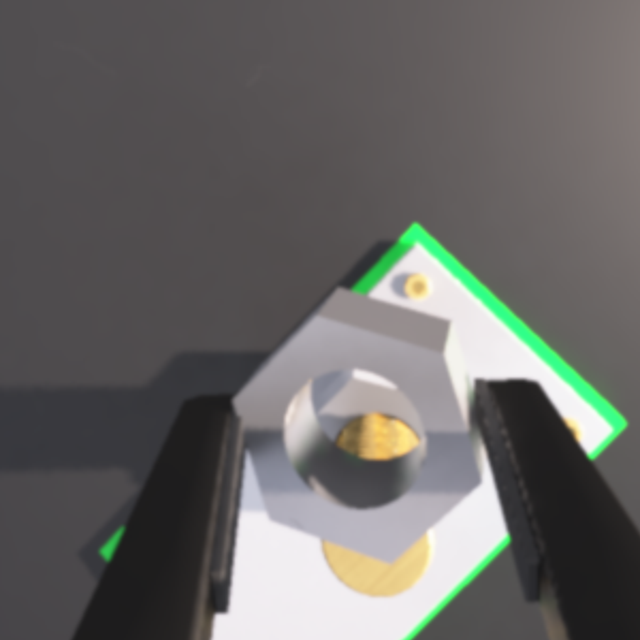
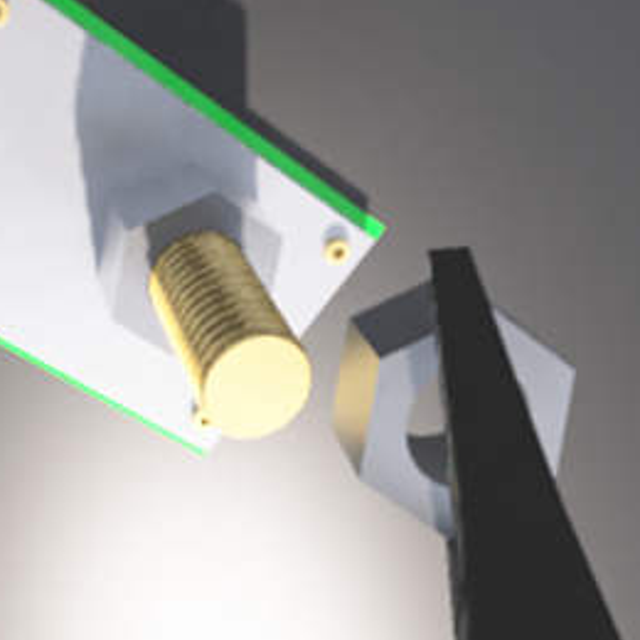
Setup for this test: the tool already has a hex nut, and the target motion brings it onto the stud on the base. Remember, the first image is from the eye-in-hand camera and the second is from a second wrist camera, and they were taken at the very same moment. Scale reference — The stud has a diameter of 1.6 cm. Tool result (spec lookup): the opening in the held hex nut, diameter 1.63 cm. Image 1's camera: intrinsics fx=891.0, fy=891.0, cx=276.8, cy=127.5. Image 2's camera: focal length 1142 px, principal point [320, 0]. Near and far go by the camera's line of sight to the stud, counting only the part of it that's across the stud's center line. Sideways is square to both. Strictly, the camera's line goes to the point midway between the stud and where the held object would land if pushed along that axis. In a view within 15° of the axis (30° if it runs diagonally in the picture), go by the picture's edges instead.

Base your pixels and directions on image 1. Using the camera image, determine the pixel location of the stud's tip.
[376, 542]

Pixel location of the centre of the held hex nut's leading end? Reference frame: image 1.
[371, 397]

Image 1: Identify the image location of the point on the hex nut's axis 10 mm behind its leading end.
[359, 427]

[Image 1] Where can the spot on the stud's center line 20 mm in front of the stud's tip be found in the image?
[375, 619]

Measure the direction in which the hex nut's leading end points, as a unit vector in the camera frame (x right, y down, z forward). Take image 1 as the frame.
[0.25, -0.07, 0.96]

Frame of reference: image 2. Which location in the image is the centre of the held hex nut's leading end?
[430, 376]

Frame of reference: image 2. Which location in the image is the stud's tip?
[258, 387]

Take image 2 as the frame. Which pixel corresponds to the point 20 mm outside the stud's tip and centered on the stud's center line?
[308, 480]

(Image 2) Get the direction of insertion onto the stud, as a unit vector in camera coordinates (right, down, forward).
[-0.34, -0.24, 0.91]

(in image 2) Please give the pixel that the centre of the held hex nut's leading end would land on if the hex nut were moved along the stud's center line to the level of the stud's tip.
[407, 348]

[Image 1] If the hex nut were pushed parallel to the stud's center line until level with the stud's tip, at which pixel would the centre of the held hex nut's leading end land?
[372, 381]

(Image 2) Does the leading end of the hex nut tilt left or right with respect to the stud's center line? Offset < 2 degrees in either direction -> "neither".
neither

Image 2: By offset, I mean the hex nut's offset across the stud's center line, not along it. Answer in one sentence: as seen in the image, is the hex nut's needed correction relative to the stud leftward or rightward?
Its needed correction is leftward.

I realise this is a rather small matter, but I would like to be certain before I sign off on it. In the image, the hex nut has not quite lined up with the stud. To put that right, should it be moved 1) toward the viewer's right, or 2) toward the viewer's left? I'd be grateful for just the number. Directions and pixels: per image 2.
2

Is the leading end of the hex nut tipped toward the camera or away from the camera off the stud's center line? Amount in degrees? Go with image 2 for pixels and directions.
Away, 9 degrees

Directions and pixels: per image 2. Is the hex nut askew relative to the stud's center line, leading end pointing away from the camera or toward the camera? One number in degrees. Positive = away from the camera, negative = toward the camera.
+9

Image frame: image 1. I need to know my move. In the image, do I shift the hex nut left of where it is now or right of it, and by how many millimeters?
Right of it, 1.2 mm

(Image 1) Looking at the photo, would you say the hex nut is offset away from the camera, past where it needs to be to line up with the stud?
No

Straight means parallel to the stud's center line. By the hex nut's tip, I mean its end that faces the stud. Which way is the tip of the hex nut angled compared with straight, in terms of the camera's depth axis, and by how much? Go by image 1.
Toward the camera, 5°

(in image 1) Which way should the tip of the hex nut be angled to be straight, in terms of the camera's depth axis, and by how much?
Away from the camera, 5°
